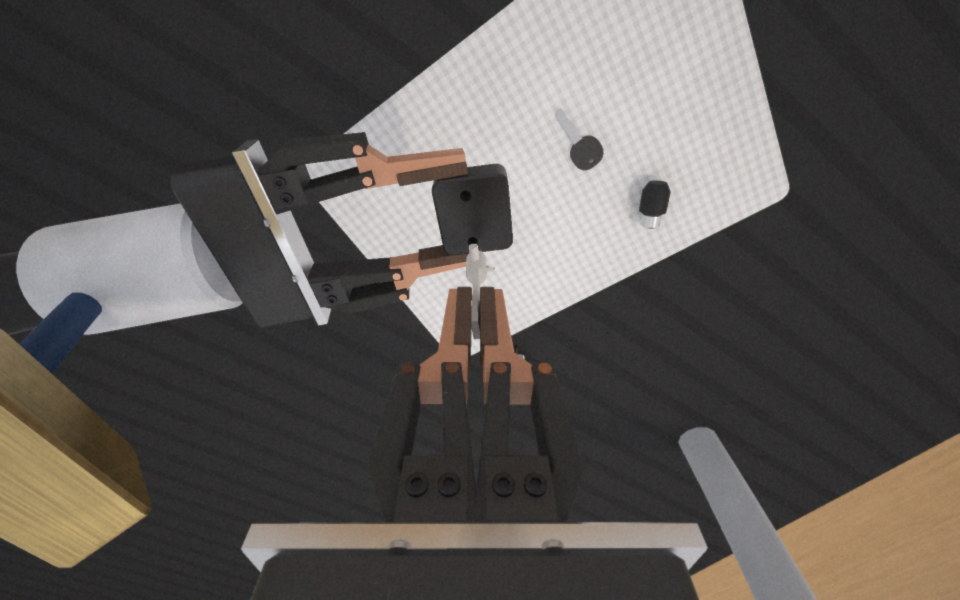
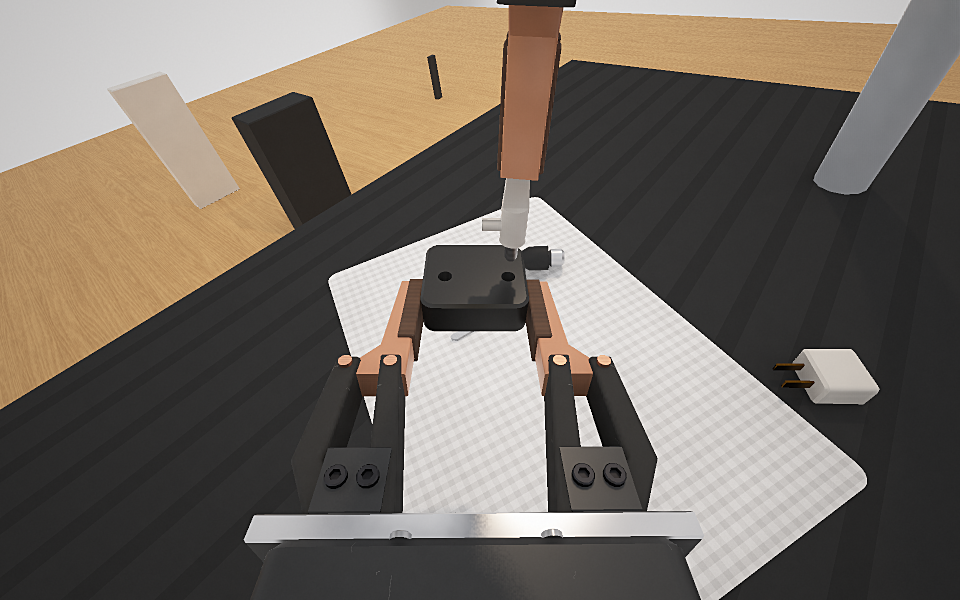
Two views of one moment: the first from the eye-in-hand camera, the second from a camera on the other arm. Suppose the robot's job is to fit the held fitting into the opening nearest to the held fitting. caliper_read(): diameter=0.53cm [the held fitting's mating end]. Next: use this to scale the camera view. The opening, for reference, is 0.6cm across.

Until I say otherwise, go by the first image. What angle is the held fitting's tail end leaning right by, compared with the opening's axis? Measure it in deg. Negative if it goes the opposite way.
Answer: -0.5
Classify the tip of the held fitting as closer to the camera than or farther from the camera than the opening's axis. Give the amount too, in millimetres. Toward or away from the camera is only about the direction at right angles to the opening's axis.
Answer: farther, 0.2 mm
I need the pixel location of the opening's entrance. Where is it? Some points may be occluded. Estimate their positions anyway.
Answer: (472, 241)
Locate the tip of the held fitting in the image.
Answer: (476, 249)
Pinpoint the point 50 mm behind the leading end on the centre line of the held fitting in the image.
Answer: (475, 308)
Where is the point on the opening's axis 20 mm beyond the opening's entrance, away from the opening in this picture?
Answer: (472, 261)
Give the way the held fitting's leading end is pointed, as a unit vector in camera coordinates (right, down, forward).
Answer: [0.00, -0.60, 0.80]
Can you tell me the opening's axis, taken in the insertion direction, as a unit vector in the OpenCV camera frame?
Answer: [-0.01, -0.60, 0.80]
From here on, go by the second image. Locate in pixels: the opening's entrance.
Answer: (508, 276)
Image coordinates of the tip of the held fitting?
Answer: (510, 258)
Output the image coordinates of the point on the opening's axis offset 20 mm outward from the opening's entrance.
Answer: (511, 239)
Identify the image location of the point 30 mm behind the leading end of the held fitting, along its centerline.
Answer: (516, 195)
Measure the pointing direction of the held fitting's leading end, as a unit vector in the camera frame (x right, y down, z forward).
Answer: [-0.01, 0.69, 0.72]
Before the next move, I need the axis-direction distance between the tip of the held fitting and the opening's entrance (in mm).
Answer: 8.2 mm
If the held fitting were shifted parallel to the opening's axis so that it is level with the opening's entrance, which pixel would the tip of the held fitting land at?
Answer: (509, 273)
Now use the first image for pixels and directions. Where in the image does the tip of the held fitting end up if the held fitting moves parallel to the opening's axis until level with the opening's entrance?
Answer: (476, 242)
